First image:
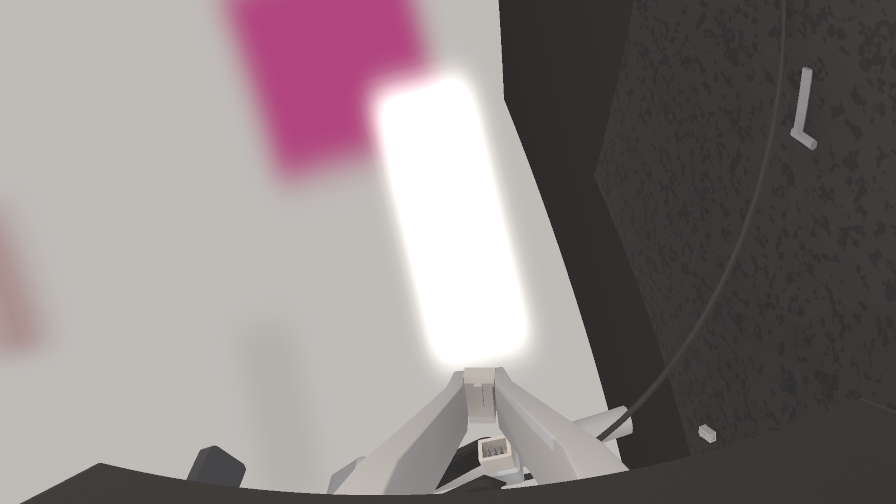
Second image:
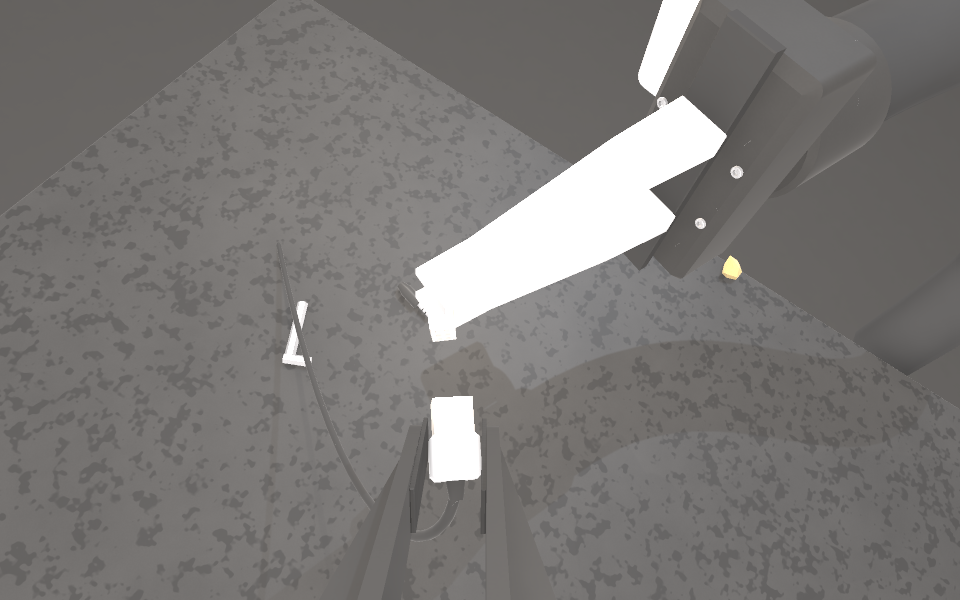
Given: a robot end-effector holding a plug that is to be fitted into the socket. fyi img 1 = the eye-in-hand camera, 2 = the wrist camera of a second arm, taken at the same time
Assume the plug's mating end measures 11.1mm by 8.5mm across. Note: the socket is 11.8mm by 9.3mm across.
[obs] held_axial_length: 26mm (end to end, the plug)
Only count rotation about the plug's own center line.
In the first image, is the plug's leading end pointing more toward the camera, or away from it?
away
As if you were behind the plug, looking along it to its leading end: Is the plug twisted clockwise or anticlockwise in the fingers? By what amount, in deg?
clockwise, 8 degrees
